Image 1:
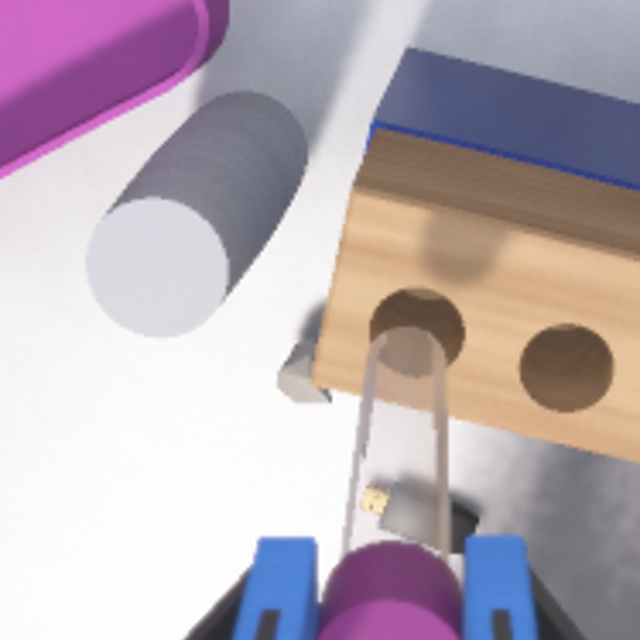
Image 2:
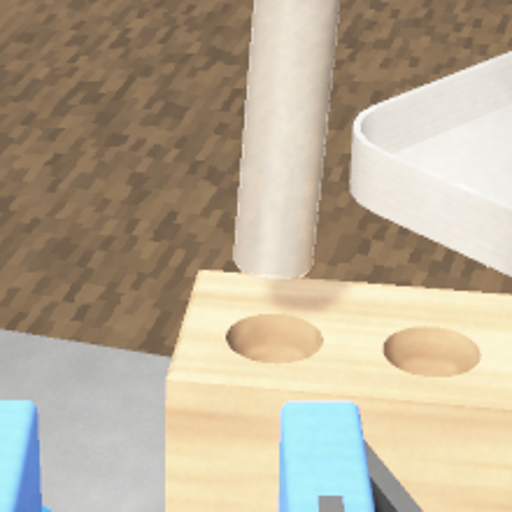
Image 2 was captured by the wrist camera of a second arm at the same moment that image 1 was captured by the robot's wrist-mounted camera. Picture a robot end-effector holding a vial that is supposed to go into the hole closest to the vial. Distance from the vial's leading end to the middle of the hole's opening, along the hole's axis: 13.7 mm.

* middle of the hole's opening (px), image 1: (416, 332)
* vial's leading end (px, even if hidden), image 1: (406, 362)
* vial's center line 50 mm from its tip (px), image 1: (398, 493)
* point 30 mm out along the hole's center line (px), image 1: (403, 402)
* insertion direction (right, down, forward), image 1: [0.06, -0.48, 0.88]
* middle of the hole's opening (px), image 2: (274, 338)
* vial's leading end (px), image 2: (272, 265)
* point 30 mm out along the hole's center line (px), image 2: (281, 174)
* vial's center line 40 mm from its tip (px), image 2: (294, 27)
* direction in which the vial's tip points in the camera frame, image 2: [-0.07, 0.86, 0.51]
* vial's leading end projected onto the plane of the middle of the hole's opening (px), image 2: (269, 338)
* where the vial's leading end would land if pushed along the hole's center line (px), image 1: (412, 333)
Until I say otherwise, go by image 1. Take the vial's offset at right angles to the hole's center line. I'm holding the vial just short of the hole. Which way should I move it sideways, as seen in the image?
Right.
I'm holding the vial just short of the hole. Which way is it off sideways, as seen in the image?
Left.
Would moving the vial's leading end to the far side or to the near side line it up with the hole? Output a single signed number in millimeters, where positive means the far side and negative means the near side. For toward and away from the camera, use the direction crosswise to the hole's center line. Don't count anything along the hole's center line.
-0.2
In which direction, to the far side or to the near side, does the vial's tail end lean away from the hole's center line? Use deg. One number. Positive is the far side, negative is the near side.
-2.7
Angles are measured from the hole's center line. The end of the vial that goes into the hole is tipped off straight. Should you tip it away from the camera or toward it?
toward
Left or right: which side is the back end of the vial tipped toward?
Right
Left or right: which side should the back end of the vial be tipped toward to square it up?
Left
